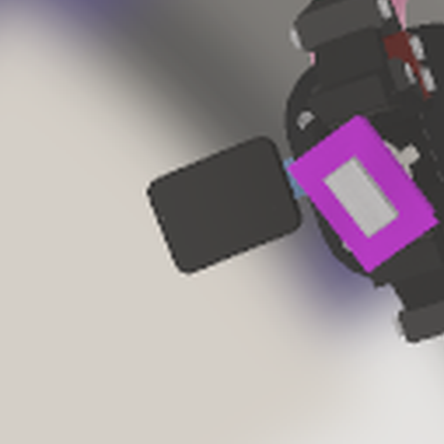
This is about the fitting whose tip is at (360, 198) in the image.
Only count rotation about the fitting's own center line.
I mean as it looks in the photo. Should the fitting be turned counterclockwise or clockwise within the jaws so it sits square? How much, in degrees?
Clockwise, 17°

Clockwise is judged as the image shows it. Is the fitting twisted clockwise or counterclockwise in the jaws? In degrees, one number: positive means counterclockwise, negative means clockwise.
+17
